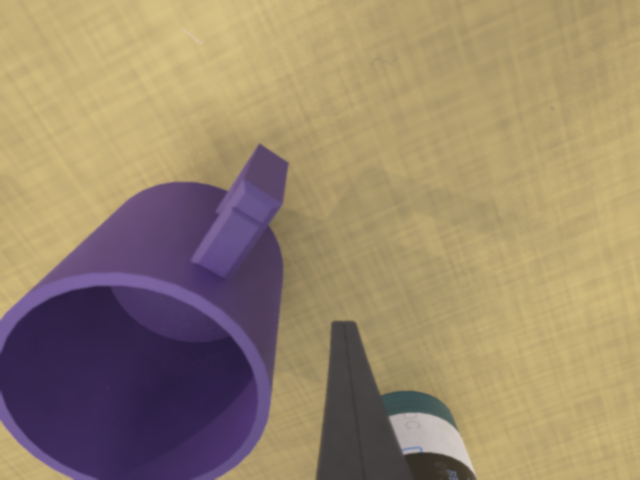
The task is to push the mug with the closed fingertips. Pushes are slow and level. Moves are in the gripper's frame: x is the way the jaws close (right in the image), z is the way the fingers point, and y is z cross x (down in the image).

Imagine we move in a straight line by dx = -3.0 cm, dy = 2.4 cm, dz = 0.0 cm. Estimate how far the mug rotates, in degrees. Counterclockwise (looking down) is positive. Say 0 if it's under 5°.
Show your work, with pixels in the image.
The push goes from (343, 325) to (246, 391).
In the image, it goes mostly left.
The center of mass is at (181, 297). Projected to the push's height, it's at (155, 350).
The push's line passes below the center of mass.
Pushing left, below the center of mass, turns it clockwise.
Answer: -17
